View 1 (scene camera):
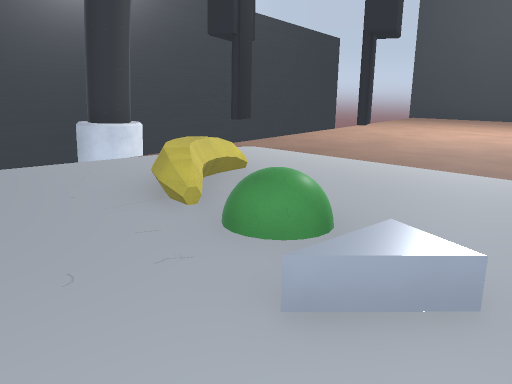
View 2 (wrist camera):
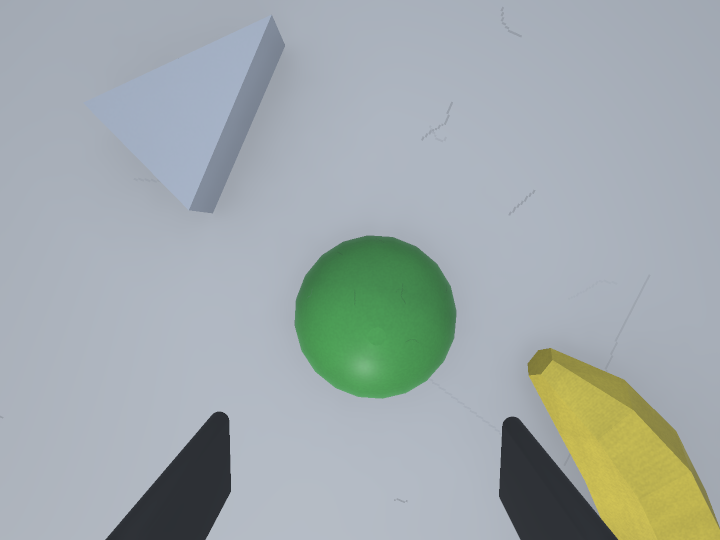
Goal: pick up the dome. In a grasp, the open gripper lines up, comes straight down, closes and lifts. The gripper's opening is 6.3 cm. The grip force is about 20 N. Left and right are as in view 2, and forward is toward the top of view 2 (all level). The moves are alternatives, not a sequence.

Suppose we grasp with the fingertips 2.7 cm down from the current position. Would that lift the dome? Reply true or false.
false

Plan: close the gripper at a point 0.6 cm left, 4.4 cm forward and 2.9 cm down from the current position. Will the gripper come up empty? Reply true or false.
true

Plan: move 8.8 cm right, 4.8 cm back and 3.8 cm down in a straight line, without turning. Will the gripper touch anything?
Yes

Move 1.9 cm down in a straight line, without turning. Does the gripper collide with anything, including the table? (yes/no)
no
